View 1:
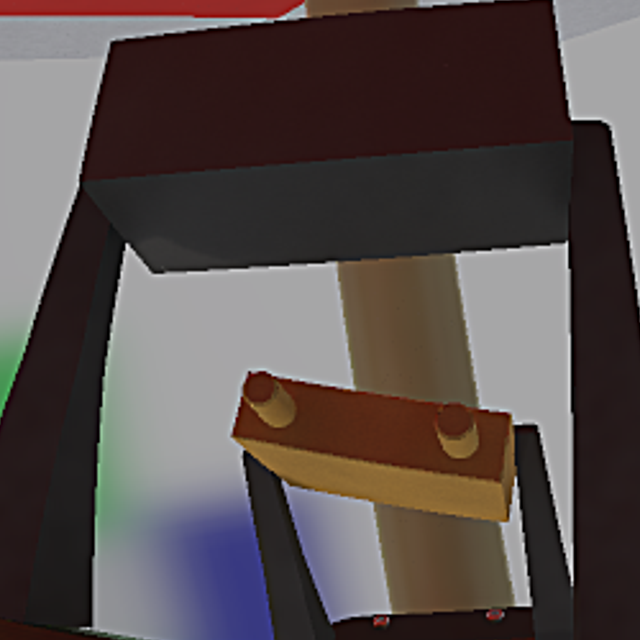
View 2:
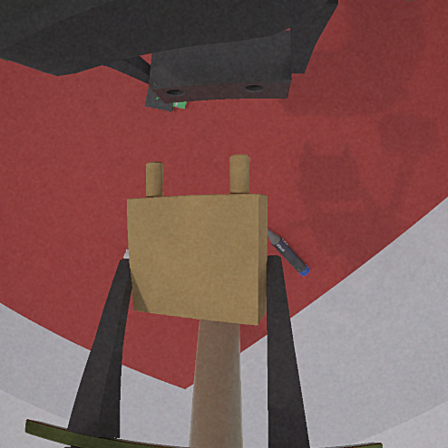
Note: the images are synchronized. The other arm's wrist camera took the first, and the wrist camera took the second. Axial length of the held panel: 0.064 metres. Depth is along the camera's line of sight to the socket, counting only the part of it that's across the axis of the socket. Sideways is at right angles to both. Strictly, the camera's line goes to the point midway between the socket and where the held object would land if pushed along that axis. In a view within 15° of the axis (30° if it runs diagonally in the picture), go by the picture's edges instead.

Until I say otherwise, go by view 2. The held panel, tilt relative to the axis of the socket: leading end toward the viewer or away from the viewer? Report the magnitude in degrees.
0°
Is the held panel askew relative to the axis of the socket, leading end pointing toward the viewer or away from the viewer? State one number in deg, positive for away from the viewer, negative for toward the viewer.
0
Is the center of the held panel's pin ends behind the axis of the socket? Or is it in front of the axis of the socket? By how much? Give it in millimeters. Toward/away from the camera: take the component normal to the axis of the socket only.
in front, 18.4 mm
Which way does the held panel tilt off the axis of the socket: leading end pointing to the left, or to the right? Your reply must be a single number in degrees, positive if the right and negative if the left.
0
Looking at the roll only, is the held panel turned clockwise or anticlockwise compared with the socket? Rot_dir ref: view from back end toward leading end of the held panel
anticlockwise
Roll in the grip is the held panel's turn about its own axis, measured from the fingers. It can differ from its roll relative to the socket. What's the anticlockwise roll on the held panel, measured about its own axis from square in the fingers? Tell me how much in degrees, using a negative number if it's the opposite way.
+13
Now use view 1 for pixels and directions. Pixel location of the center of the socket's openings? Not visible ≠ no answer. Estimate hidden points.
[334, 213]
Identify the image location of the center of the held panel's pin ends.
[353, 405]
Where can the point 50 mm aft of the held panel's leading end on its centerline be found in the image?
[393, 466]
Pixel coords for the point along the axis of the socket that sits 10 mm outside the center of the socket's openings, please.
[346, 243]
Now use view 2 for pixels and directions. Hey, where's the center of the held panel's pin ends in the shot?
[194, 158]
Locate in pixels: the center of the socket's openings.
[213, 90]
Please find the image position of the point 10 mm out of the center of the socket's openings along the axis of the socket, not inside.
[213, 109]
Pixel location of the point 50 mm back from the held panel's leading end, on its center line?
[196, 281]
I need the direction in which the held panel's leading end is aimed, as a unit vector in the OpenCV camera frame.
[0.01, -0.98, -0.21]
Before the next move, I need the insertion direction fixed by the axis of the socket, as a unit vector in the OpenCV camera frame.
[0.00, -0.98, -0.21]
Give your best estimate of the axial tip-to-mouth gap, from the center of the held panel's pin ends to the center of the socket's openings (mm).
37.1 mm
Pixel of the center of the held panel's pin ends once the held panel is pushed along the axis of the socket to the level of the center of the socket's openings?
[197, 74]
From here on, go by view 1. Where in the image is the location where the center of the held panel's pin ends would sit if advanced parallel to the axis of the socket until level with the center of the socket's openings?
[305, 331]
